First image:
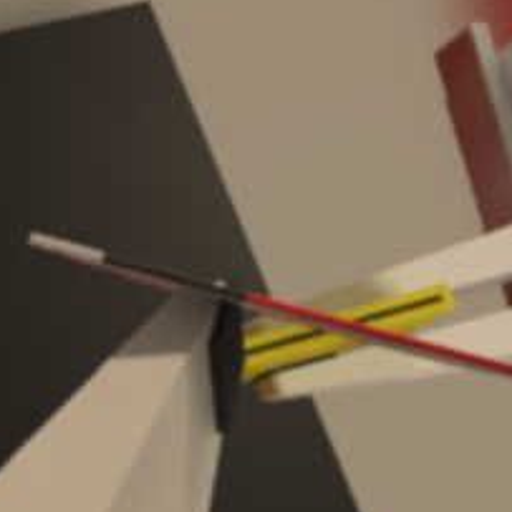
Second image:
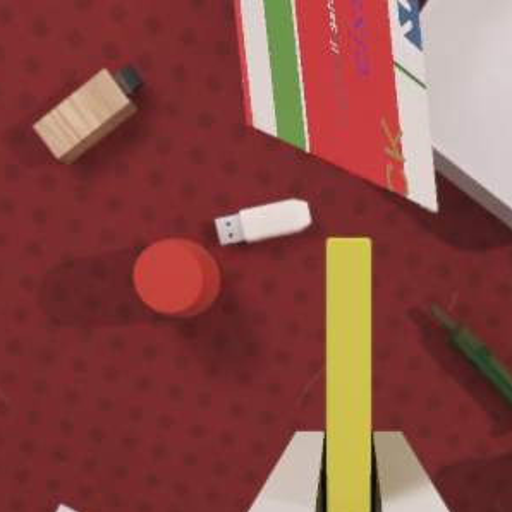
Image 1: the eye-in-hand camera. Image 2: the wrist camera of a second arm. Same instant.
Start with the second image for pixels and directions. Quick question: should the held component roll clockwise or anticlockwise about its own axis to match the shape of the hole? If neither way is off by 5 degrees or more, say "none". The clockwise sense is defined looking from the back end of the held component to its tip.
Anticlockwise

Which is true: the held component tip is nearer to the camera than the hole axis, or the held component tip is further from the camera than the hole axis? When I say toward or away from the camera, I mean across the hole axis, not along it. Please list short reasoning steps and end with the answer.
Tip at (361, 178), hole at (348, 272)
Gap along the axis ≈ 14.4 mm
Pushed straight in, it lands at (361, 274)
Its miss has a component of 2.1 px further from the camera
Scale that way ≈ 0.87 px/mm
Offset = 2.1 / 0.87 = 2.4 mm
Answer: Further

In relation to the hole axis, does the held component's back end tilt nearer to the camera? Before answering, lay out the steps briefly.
Tip at (361, 178)
20 mm back along its center line: (348, 44)
If it were straight, that would be at (362, 39)
The difference has a component of 4.1 px further from the camera
At about 2.95 px/mm, that's 4.1 / 2.95 = 1.4 mm
Its back end leans asin(1.4 / 20) = 4° that way, so its tip points nearer to the camera
Answer: No

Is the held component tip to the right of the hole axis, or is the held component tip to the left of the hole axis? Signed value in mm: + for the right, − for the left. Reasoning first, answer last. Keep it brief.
Tip at (361, 178), hole at (348, 272)
Gap along the axis ≈ 14.4 mm
Pushed straight in, it lands at (361, 274)
Its miss has a component of 12.8 px to the right
Scale that way ≈ 6.51 px/mm
Offset = 12.8 / 6.51 = 2.0 mm
Answer: 2.0

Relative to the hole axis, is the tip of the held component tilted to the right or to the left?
Right

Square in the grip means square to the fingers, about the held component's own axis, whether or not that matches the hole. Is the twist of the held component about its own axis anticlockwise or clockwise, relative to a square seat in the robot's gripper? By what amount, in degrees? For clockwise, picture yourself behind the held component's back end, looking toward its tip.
16 degrees clockwise

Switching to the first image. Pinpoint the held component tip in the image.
(293, 320)

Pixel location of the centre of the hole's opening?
(303, 336)

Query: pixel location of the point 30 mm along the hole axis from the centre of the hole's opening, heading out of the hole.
(318, 316)

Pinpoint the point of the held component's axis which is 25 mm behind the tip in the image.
(298, 319)

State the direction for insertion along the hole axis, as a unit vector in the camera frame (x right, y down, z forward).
[-0.16, 0.10, 0.98]

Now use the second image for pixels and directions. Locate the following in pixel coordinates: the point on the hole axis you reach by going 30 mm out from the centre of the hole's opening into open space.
(348, 64)

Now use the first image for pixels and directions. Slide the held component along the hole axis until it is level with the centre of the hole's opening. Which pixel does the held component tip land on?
(287, 329)
